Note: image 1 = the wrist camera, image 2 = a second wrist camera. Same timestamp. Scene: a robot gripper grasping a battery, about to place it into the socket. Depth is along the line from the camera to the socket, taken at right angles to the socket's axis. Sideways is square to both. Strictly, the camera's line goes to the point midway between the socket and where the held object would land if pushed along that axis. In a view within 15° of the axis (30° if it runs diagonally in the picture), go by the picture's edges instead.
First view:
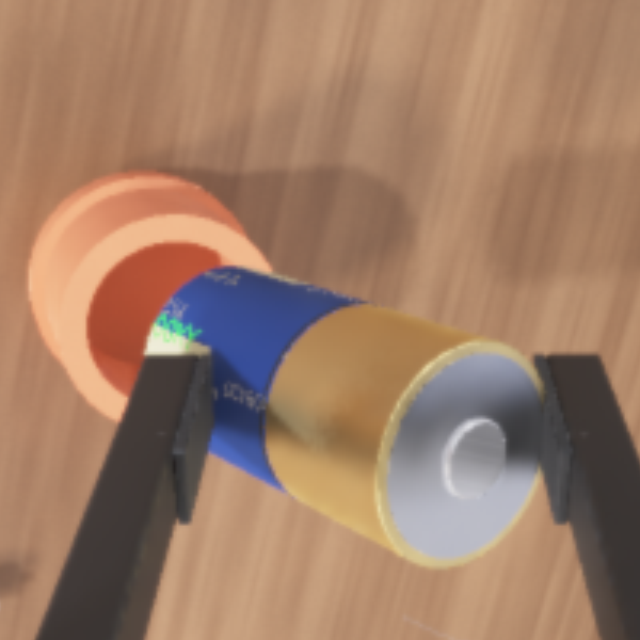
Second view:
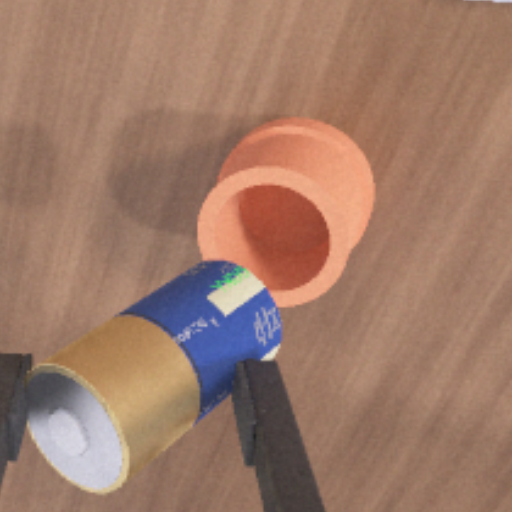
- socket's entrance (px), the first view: (174, 326)
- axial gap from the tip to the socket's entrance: 31.0 mm
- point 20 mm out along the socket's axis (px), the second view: (251, 276)
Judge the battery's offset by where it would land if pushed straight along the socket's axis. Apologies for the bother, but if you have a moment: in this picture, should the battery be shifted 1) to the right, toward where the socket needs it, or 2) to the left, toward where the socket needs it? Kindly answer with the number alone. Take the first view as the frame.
2
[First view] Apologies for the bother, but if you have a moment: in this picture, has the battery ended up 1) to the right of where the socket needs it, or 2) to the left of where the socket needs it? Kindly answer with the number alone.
1
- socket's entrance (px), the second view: (270, 239)
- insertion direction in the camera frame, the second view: [0.35, -0.46, 0.82]
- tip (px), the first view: (226, 355)
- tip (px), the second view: (230, 314)
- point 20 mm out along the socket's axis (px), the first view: (199, 362)
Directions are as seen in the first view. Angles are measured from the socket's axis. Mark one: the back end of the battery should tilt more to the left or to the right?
left
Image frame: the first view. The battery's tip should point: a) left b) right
b
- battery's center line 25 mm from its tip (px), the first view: (333, 400)
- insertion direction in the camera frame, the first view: [-0.34, -0.29, 0.90]
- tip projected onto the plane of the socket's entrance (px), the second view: (262, 253)
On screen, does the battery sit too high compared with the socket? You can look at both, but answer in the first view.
Yes
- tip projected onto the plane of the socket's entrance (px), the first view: (183, 300)
